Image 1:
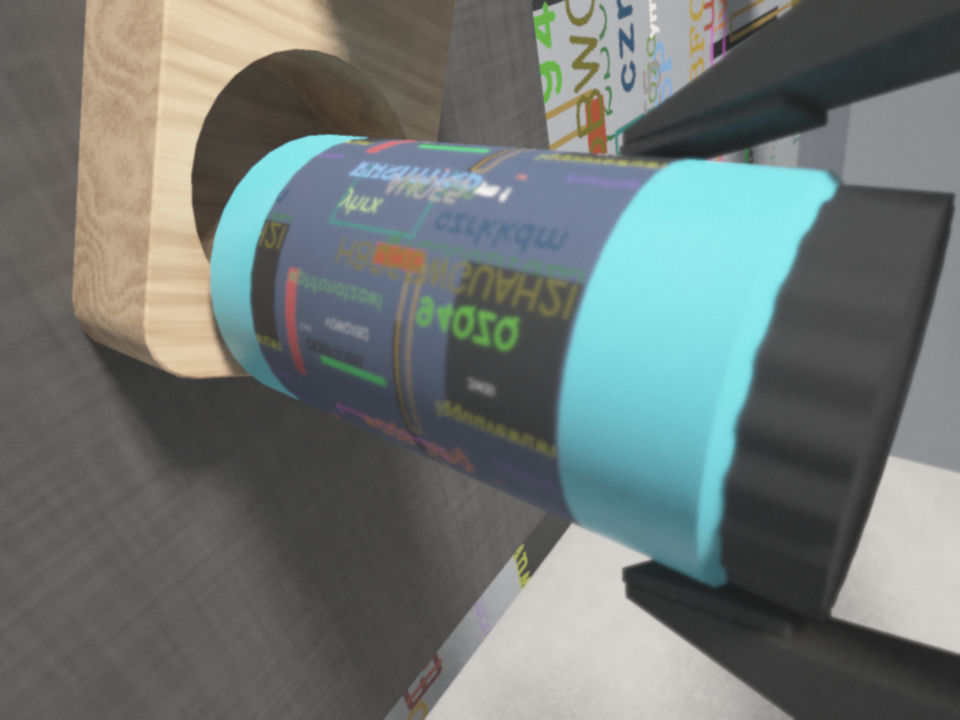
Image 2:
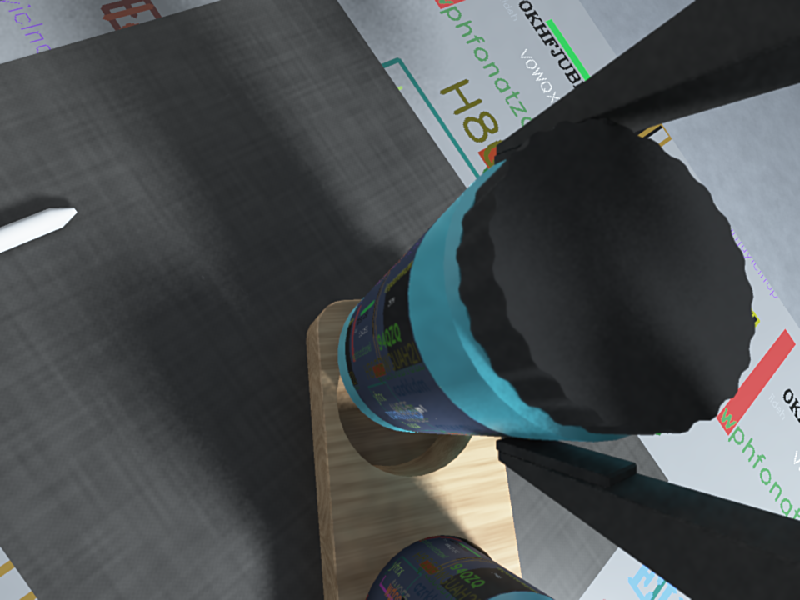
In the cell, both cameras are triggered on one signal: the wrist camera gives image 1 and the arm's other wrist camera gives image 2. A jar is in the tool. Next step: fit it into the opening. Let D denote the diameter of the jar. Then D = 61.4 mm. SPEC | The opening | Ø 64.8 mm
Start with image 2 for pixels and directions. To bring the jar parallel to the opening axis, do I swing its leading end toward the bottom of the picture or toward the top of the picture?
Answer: Up

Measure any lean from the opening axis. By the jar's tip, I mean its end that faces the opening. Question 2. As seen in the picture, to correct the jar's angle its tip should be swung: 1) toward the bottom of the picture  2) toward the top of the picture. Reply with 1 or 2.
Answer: 2

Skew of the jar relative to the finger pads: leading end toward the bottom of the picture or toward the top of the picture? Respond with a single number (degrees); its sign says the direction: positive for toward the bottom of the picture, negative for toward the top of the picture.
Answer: 14
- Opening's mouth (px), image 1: (321, 199)
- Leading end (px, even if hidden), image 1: (325, 269)
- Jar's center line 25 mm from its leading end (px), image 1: (399, 288)
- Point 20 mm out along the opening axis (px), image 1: (380, 205)
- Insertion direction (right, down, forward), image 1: [-0.79, -0.20, 0.58]
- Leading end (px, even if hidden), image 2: (408, 355)
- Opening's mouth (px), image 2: (412, 394)
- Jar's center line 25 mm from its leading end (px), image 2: (431, 346)
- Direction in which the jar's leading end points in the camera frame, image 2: [-0.32, 0.25, 0.91]
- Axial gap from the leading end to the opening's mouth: 2.8 mm
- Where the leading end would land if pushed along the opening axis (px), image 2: (406, 356)
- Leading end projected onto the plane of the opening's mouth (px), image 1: (317, 268)

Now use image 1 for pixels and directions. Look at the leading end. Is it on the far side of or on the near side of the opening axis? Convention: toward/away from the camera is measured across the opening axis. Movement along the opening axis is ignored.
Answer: Far side

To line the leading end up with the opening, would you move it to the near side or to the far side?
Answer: Near side
